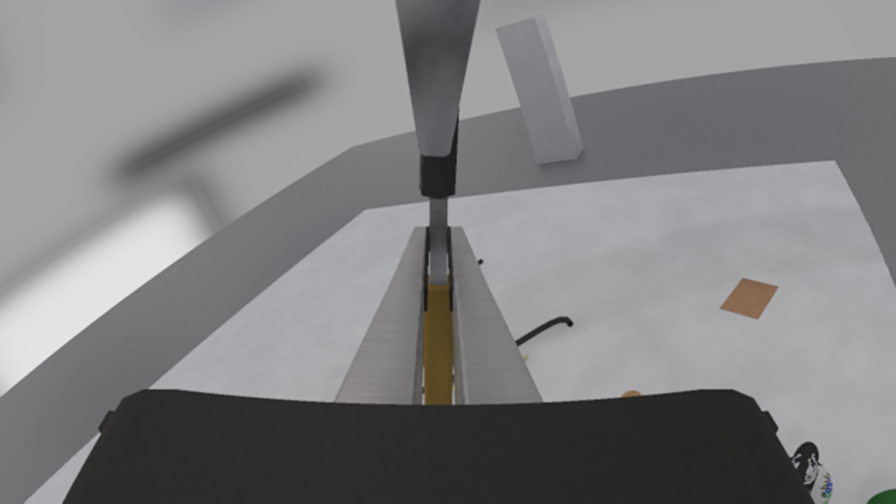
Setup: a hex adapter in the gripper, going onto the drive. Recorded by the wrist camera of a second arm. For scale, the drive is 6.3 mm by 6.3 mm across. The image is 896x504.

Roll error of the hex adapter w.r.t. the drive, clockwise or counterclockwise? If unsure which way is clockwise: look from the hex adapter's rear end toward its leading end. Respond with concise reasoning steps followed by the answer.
Across its leading end, its midline runs from (420, 189) to (454, 195)
Matched to the drive, that would run from (418, 191) to (455, 192)
So it's rolled about 21° clockwise
So: clockwise

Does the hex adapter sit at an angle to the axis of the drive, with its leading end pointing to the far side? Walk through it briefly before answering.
Leading end at (436, 192)
10 mm back along its center line: (437, 164)
If it were straight, that would be at (436, 163)
The difference has a component of 0.6 px to the near side
At about 0.71 px/mm, that's 0.6 / 0.71 = 0.8 mm
Its rear end leans asin(0.8 / 10) = 5° that way, so its leading end points to the far side
So: yes

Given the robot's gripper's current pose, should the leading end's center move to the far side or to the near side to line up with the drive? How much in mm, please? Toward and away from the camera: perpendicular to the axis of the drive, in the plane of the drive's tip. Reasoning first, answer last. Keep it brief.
Leading end at (436, 192), drive at (438, 197)
Gap along the axis ≈ 1.0 mm
Pushed straight on, it lands at (436, 194)
Its miss has a component of 2.3 px to the far side
Scale that way ≈ 0.89 px/mm
Offset = 2.3 / 0.89 = 2.6 mm
So: 2.6 mm to the near side
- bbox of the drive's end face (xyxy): [428, 194, 448, 200]
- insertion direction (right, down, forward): [0.00, 0.92, 0.40]
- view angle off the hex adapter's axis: 68°
